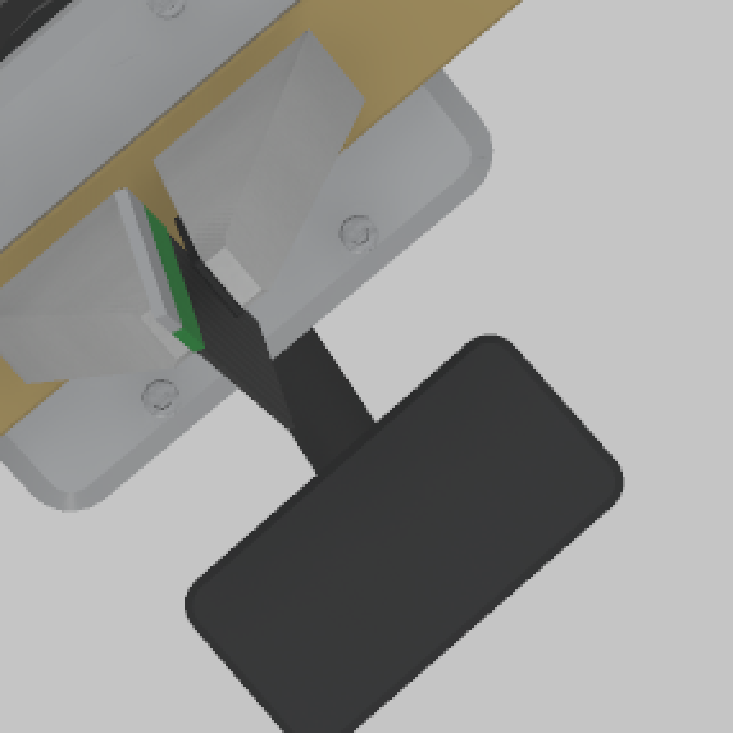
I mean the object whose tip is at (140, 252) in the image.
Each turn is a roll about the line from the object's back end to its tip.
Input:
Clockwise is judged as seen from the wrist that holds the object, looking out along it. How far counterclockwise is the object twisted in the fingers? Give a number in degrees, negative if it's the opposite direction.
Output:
18
